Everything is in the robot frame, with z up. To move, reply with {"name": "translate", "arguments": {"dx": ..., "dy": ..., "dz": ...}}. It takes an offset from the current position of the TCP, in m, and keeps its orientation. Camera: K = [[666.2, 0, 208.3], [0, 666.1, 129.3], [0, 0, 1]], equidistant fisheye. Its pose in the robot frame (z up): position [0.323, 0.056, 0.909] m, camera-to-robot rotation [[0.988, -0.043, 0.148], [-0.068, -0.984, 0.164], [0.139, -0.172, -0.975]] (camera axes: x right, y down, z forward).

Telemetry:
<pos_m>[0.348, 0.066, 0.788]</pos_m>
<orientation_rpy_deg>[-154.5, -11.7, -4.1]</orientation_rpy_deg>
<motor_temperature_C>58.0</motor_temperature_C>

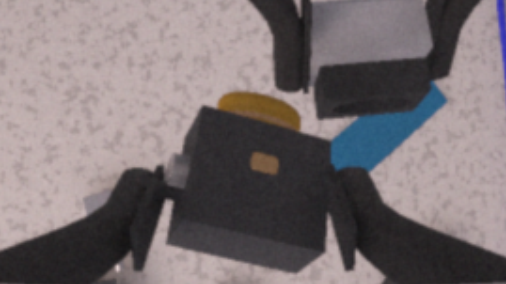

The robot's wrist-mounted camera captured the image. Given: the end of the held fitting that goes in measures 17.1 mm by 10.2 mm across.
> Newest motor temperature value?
58.0 C
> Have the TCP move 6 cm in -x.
{"name": "translate", "arguments": {"dx": -0.060, "dy": 0.000, "dz": 0.000}}
